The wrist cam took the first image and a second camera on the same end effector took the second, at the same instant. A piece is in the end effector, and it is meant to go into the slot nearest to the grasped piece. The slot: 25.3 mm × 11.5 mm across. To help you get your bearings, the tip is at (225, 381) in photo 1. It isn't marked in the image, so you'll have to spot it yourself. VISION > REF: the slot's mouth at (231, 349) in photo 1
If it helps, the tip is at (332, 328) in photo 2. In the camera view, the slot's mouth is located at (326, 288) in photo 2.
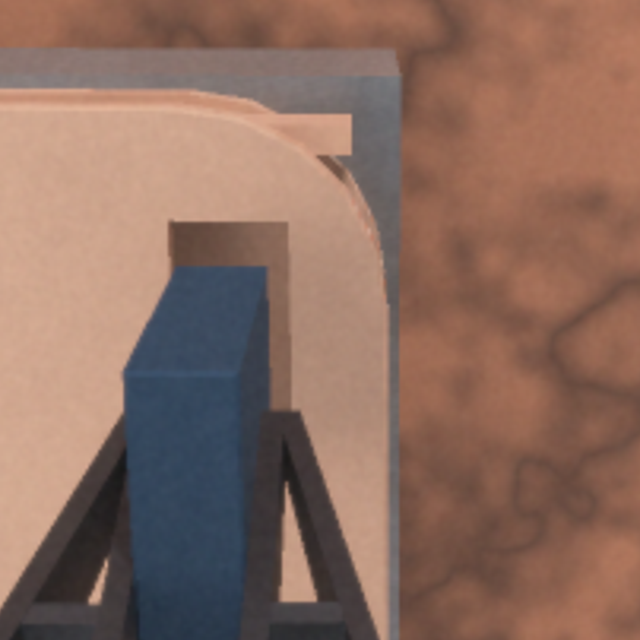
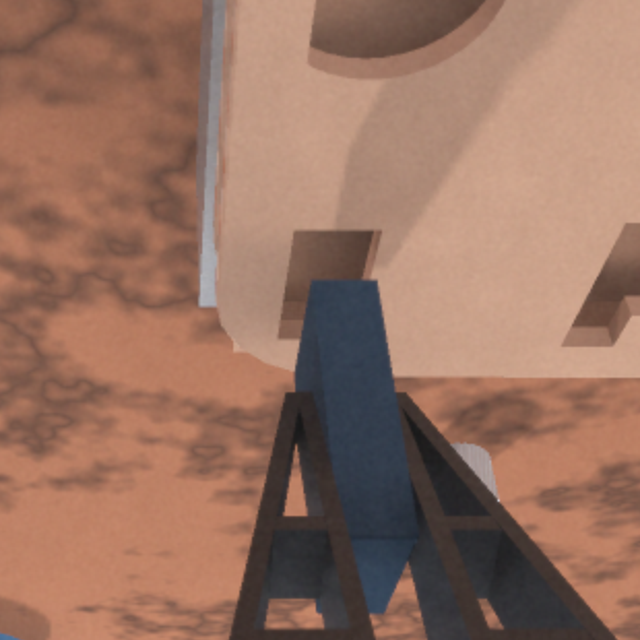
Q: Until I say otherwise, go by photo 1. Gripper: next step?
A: It's lined up and straight, so push it straight in.
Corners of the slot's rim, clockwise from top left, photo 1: (167, 220), (288, 221), (293, 470), (177, 471)
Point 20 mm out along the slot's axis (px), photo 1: (214, 410)
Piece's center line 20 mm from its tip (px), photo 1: (205, 451)
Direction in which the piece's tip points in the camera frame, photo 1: [-0.03, -0.32, 0.95]
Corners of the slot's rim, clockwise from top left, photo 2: (293, 230), (382, 230), (354, 339), (277, 339)
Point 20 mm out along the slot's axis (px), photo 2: (341, 413)
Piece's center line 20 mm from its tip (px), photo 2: (349, 462)
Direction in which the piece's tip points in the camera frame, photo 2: [0.00, -0.78, 0.63]
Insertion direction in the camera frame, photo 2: [0.00, -0.78, 0.63]
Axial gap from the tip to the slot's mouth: 7.5 mm
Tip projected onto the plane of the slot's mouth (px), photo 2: (327, 283)
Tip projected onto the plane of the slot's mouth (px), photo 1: (232, 360)
